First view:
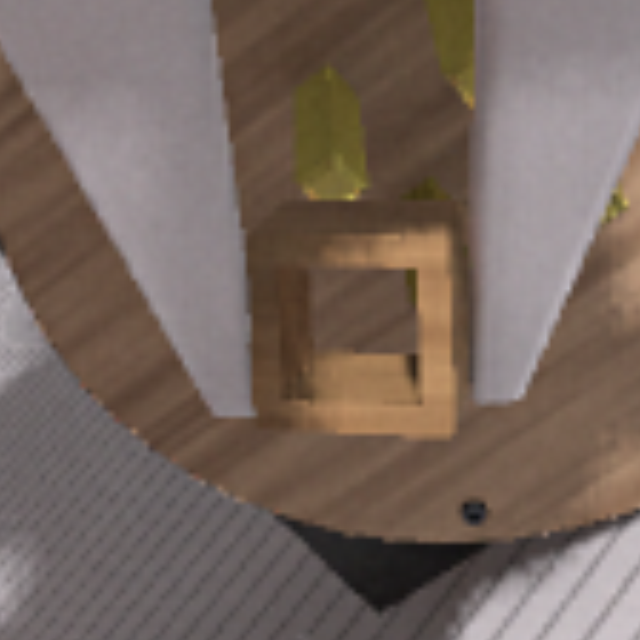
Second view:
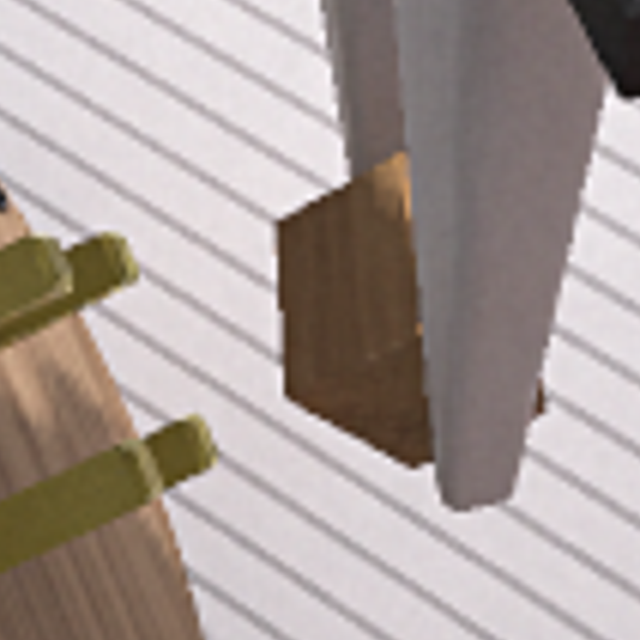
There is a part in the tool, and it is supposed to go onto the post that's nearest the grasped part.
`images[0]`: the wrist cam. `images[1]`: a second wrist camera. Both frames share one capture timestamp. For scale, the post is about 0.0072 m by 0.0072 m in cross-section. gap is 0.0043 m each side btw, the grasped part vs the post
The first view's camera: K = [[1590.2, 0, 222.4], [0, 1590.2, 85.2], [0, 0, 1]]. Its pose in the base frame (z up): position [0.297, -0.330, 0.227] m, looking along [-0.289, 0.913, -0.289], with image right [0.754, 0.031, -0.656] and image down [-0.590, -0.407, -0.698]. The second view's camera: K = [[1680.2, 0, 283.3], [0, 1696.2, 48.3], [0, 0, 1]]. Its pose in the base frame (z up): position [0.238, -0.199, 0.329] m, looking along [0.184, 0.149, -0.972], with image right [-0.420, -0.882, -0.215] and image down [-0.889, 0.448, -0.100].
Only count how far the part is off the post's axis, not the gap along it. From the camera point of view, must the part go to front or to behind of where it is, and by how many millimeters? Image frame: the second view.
To front, 3.5 mm
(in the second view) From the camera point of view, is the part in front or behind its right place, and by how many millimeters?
Behind, 3.5 mm
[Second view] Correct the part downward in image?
Yes
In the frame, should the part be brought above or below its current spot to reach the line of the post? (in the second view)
Below
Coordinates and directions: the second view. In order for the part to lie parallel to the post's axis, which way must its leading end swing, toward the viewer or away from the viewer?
Toward
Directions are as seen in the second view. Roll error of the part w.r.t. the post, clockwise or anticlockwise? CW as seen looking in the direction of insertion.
Clockwise
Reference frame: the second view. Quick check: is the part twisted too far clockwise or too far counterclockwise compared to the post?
clockwise
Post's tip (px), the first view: (332, 188)
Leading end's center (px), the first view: (374, 291)
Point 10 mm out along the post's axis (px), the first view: (334, 224)
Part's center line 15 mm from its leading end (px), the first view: (353, 327)
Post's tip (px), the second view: (148, 466)
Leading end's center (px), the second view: (343, 345)
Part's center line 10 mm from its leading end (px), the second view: (414, 310)
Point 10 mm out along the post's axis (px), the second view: (227, 429)
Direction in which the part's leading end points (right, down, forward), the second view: [-0.76, 0.45, 0.47]
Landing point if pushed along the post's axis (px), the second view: (147, 439)
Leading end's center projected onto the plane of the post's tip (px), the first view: (363, 194)
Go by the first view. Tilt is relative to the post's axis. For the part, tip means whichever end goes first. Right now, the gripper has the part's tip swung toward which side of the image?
Right
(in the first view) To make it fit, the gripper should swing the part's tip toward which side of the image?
Left
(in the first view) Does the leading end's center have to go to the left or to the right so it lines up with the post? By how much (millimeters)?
Left, 4.3 mm
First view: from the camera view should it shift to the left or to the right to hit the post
to the left
